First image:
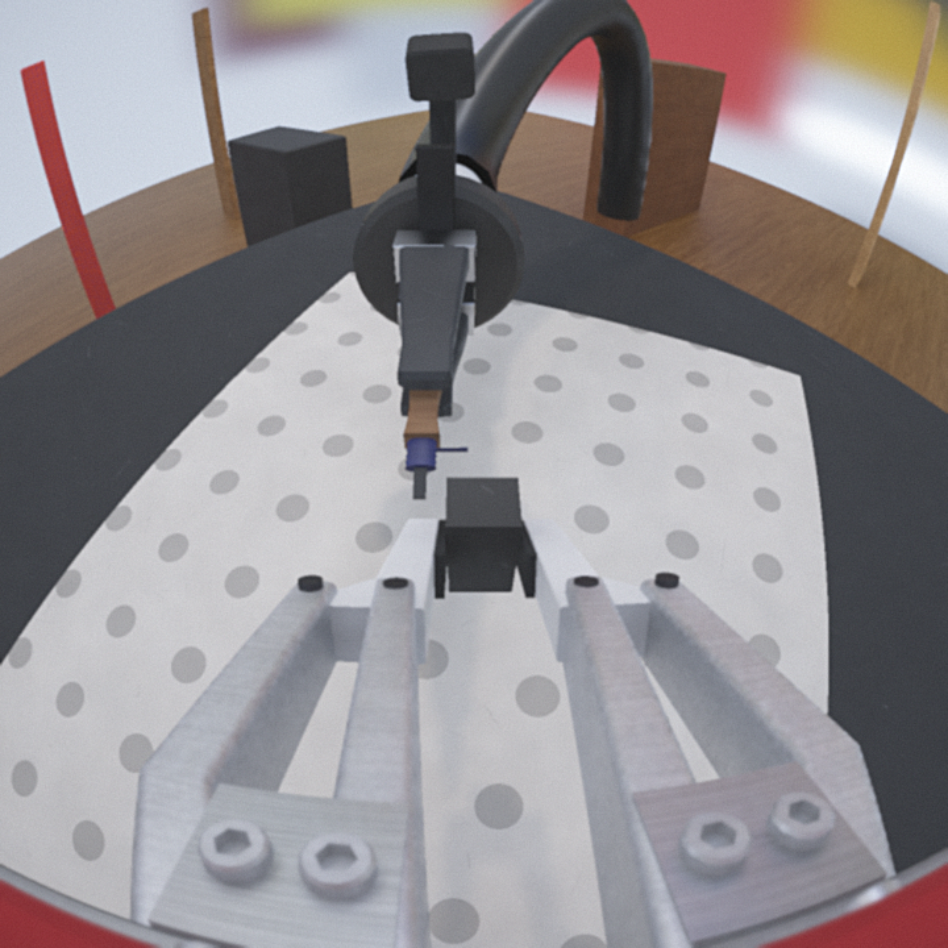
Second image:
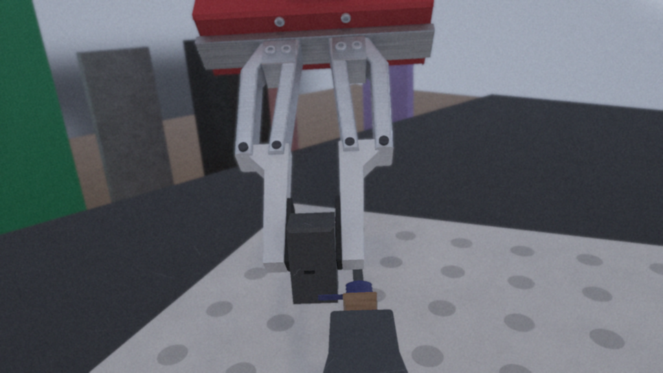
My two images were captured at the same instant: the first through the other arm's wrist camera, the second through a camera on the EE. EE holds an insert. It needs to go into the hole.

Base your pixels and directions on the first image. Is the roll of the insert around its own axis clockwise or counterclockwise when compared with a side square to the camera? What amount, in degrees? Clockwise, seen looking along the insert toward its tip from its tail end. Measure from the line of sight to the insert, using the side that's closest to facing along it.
Can't tell exactly from this view: somewhere between 30° clockwise and 9° counterclockwise. A closer look or another angle would help.
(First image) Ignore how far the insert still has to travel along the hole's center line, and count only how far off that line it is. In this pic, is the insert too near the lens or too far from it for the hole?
Too near
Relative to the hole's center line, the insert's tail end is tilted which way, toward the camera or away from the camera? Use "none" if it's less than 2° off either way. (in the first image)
none
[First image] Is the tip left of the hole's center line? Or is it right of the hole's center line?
left
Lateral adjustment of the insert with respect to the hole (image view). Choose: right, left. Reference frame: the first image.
Right
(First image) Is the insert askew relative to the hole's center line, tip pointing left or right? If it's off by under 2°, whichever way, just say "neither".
neither
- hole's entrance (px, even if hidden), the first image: [485, 515]
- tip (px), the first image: [419, 498]
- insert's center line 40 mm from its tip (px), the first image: [424, 399]
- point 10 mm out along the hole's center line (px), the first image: [484, 487]
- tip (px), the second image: [357, 270]
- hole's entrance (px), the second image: [309, 272]
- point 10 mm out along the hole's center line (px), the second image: [307, 286]
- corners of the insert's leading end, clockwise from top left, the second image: [352, 269], [362, 269], [362, 271], [352, 271]
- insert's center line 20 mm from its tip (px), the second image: [360, 299]
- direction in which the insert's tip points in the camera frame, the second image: [0.01, -0.30, 0.95]
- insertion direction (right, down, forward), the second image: [0.02, -0.33, 0.95]
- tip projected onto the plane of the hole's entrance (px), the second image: [357, 264]
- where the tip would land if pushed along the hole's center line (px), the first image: [418, 510]
